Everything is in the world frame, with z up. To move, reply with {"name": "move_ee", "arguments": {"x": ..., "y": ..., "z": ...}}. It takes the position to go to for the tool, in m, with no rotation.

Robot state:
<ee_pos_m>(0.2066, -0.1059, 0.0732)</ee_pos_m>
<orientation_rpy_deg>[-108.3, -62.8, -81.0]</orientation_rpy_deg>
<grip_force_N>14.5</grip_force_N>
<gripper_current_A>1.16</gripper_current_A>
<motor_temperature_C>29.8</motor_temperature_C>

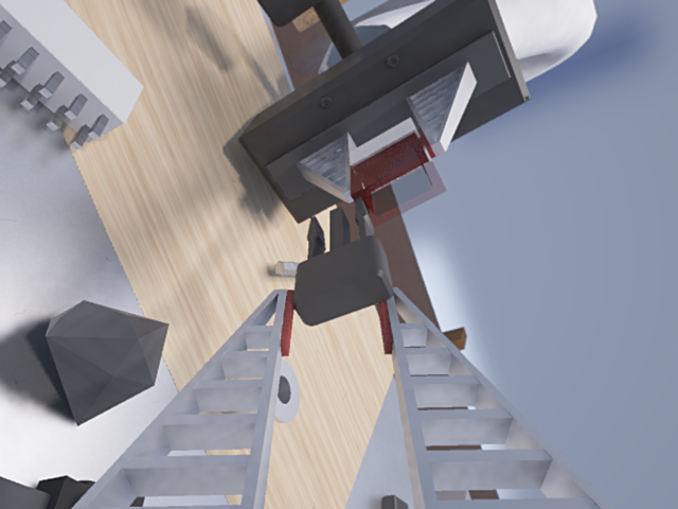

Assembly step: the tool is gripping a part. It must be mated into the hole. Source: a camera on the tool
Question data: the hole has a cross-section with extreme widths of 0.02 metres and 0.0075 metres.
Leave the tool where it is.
{"name": "move_ee", "arguments": {"x": 0.2066, "y": -0.1059, "z": 0.0732}}
